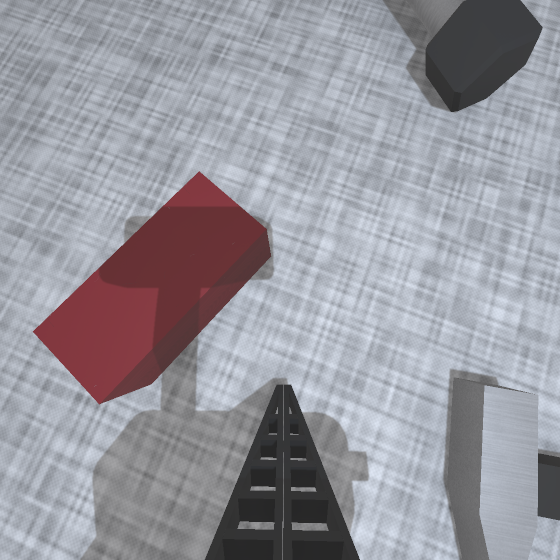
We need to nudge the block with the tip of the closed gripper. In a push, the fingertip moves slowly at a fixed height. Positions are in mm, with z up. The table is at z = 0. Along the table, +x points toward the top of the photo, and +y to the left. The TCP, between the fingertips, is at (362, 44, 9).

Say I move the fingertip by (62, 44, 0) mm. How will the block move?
It slides, and turns counterclockwise by about 15° (seen from above).
